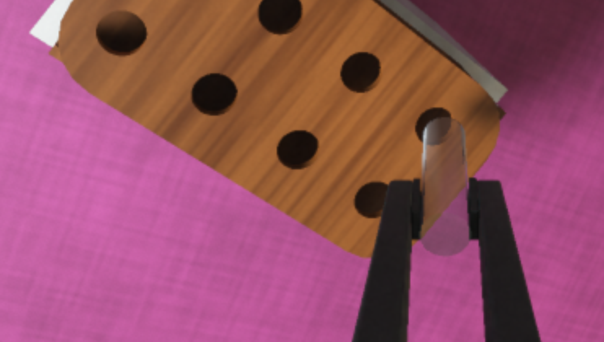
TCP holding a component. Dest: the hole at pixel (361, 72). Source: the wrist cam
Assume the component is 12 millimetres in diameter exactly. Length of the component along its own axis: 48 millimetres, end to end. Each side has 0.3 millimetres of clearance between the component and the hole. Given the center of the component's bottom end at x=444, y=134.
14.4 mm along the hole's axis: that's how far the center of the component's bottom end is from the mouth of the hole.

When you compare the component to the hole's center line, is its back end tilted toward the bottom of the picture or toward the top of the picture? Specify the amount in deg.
Down, 5°
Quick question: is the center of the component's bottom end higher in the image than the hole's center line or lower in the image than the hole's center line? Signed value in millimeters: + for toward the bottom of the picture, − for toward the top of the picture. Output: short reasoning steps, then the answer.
Leading end at x=444, y=134, hole at x=361, y=72
Gap along the axis ≈ 14.4 mm
Pushed straight in, it lands at x=431, y=116
Its miss has a component of 50.1 px toward the bottom of the picture
Scale that way ≈ 3.15 px/mm
Offset = 50.1 / 3.15 = 15.9 mm
Answer: 15.9
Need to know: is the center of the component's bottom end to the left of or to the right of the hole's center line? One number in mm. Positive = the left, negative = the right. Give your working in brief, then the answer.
Leading end at x=444, y=134, hole at x=361, y=72
Gap along the axis ≈ 14.4 mm
Pushed straight in, it lands at x=431, y=116
Its miss has a component of 69.1 px to the right
Scale that way ≈ 3.28 px/mm
Offset = 69.1 / 3.28 = 21.1 mm
Answer: -21.1
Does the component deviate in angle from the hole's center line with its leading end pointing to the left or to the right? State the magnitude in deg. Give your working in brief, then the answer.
Leading end at x=444, y=134
30 mm back along its center line: x=444, y=191
If it were straight, that would be at x=477, y=179
The difference has a component of 31.2 px to the left
At about 3.82 px/mm, that's 31.2 / 3.82 = 8.2 mm
Its back end leans asin(8.2 / 30) = 16° that way, so its leading end points to the right
Answer: Right, 16°
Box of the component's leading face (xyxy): [425, 117, 463, 150]
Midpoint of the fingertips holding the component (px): x=444, y=191
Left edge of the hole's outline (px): x=340, y=74
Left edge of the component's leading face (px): x=425, y=133
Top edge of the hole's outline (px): x=361, y=51
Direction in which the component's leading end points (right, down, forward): [0.01, -0.37, 0.93]
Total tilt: 17°
